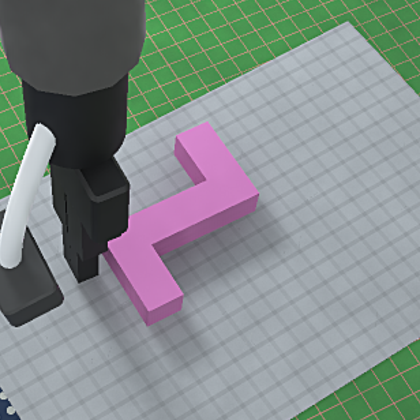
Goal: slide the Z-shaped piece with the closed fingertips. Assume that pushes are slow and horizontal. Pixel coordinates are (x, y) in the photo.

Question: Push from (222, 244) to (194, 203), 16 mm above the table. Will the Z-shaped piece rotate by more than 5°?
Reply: Yes
